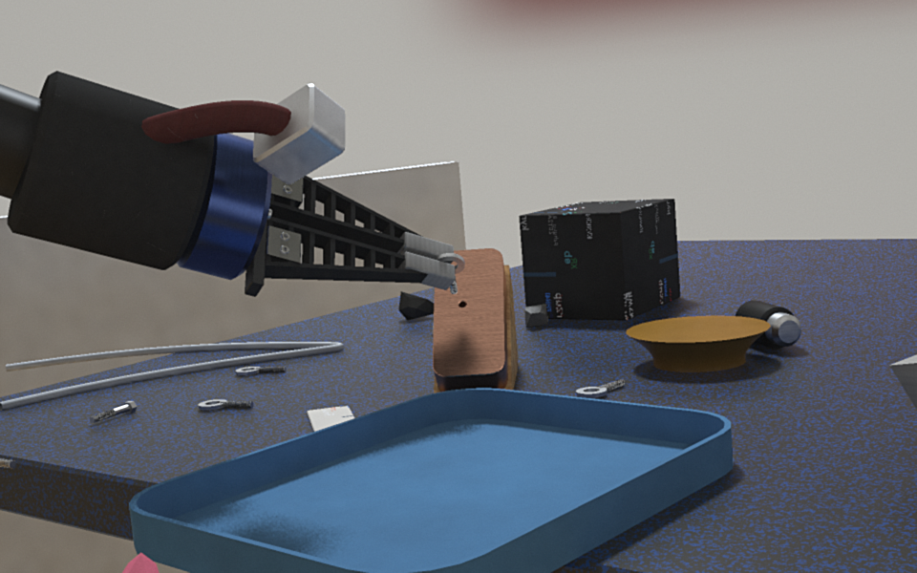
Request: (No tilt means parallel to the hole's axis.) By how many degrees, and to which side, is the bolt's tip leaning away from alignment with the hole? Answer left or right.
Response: 2.0 degrees, left
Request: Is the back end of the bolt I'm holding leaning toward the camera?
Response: Yes.
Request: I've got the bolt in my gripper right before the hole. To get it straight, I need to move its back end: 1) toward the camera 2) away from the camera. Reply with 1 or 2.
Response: 2
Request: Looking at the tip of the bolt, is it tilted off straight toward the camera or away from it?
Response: Away
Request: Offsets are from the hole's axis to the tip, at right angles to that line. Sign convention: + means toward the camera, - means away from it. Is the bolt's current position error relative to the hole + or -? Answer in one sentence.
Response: The error is +.
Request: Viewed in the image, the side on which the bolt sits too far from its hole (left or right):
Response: Left
